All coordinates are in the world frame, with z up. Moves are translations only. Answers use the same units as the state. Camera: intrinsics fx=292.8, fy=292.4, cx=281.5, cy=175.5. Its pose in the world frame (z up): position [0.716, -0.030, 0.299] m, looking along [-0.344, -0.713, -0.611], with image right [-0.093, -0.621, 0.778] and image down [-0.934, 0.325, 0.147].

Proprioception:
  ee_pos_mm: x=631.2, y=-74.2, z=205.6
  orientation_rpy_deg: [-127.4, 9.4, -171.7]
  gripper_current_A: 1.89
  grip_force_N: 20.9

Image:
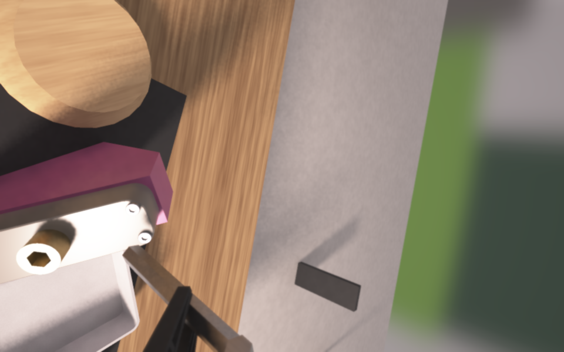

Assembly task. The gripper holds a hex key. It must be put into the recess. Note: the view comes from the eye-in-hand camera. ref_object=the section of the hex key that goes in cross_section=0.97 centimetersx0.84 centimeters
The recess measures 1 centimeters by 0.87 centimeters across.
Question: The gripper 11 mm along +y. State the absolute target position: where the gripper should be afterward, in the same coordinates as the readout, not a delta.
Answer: x=631.2, y=-63.2, z=205.6
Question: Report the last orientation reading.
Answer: [-127.4, 9.4, -171.7]
